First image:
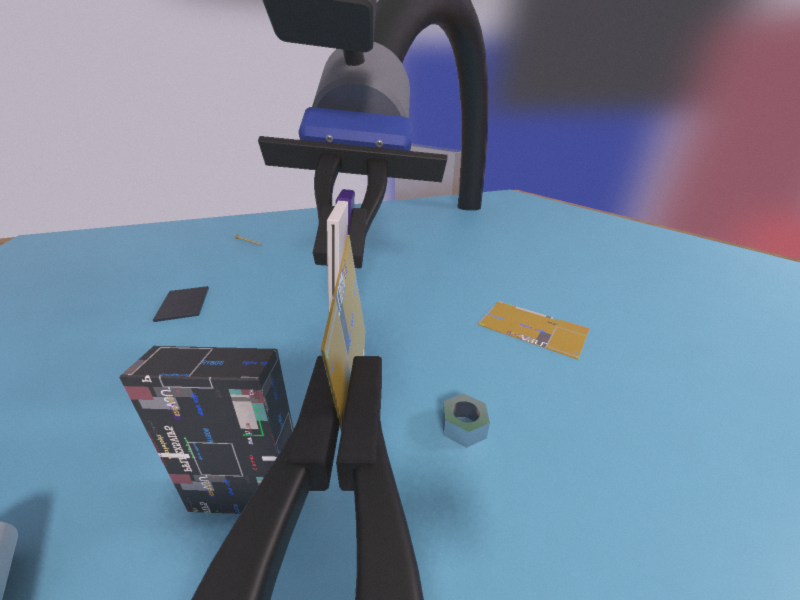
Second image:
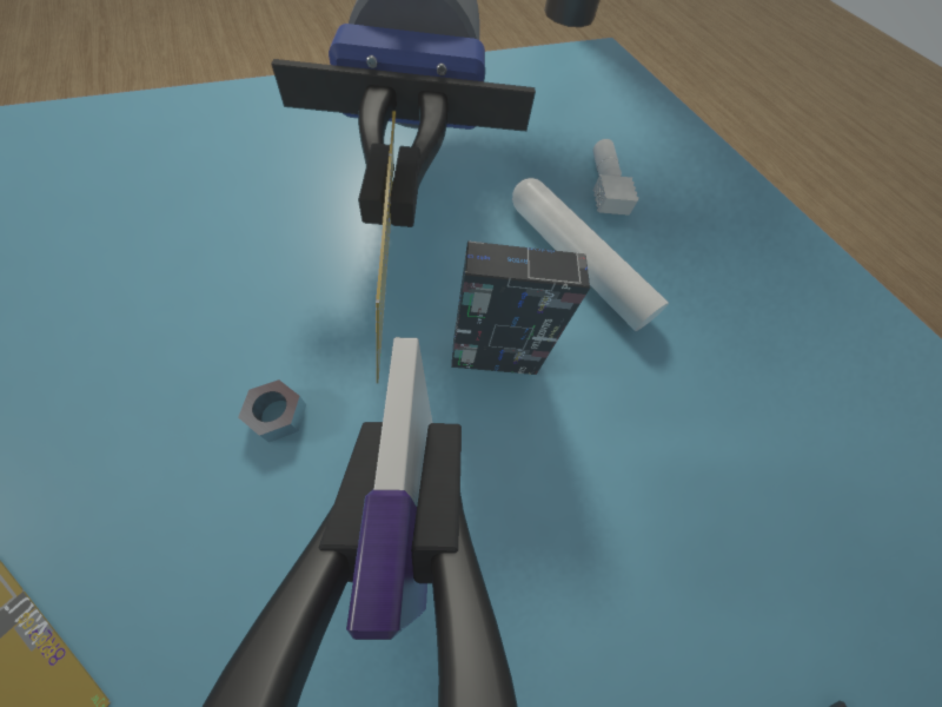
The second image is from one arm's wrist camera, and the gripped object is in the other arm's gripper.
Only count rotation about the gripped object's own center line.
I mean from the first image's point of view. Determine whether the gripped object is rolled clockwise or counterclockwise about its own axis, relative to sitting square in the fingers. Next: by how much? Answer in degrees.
6 degrees counterclockwise
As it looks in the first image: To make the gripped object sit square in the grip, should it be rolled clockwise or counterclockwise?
Clockwise
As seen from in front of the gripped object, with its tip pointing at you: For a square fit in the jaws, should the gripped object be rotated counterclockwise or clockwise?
Counterclockwise
